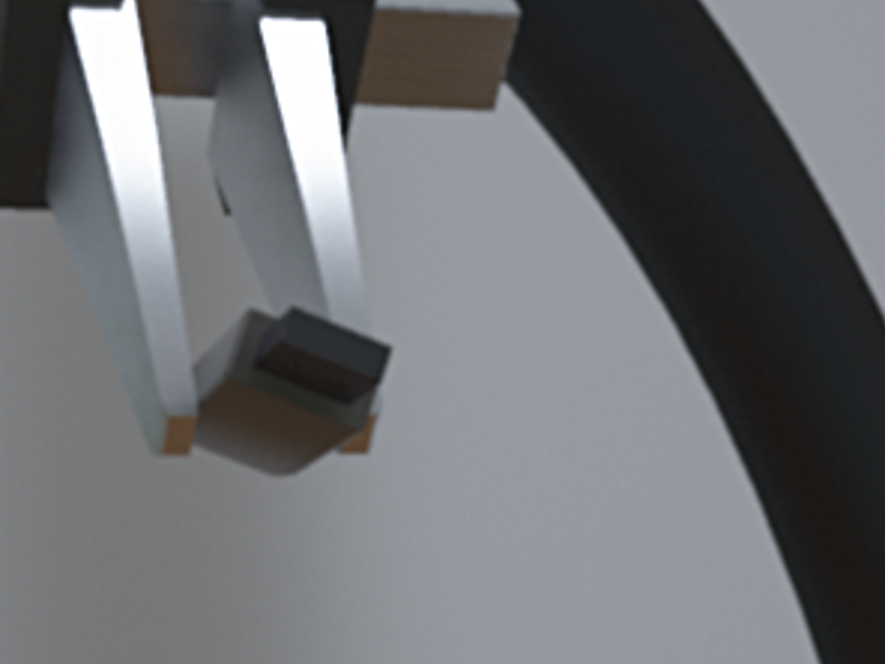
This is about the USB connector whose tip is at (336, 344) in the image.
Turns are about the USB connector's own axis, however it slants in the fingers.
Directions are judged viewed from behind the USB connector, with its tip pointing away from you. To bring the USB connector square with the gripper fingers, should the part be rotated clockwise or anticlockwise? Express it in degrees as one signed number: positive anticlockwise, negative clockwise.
-22
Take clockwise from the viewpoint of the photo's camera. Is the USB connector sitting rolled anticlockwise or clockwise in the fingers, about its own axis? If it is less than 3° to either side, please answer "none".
clockwise
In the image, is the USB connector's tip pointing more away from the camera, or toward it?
toward
